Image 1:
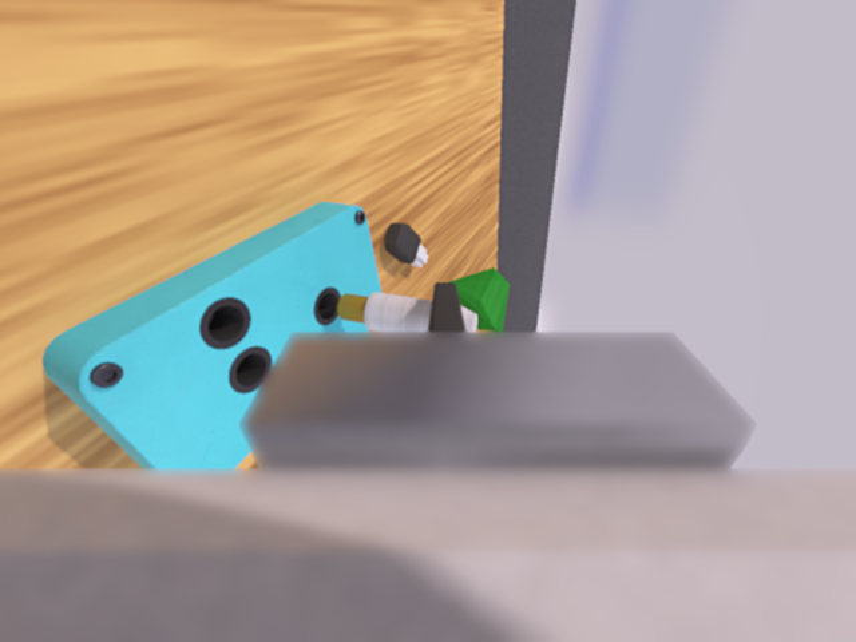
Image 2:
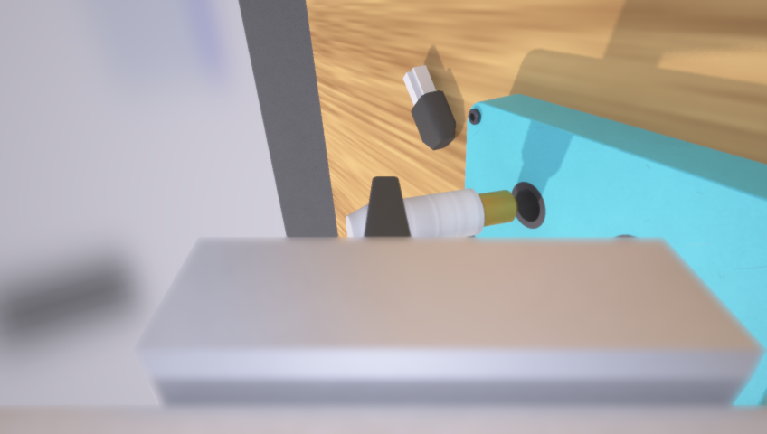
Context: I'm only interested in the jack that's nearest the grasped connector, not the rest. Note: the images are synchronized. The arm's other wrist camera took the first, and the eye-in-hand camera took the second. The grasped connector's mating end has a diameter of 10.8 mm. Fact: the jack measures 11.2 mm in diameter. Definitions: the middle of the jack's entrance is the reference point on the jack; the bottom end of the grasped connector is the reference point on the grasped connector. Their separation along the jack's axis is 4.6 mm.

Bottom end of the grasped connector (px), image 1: [341, 305]
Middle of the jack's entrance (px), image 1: [328, 306]
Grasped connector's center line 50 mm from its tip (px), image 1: [462, 325]
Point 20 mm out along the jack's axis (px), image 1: [369, 317]
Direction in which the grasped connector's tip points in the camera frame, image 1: [-0.96, -0.16, 0.23]
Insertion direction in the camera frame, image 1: [-0.90, -0.22, 0.38]
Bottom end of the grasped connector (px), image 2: [511, 205]
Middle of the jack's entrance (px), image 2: [527, 205]
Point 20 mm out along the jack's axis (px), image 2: [477, 221]
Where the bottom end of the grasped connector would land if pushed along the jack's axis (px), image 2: [522, 201]
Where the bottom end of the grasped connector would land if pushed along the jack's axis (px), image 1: [332, 303]
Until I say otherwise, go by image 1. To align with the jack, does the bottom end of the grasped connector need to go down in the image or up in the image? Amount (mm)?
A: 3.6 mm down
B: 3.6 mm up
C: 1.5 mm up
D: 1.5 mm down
D
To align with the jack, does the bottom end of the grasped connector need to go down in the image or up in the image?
Down
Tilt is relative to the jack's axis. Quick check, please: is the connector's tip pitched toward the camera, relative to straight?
Yes
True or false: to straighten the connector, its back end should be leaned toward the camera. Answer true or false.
true
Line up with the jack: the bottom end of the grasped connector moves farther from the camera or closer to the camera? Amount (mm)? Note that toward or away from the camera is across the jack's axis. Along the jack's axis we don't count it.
Closer, 2.0 mm
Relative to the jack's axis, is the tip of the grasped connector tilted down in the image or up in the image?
Down
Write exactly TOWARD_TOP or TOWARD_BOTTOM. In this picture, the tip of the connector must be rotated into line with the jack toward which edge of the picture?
TOWARD_TOP
